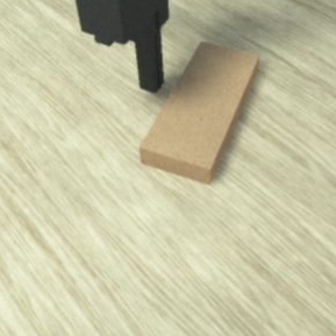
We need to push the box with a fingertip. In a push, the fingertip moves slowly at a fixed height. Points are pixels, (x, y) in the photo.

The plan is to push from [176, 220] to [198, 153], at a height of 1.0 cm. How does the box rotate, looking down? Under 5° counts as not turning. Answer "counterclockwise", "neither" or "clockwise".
neither
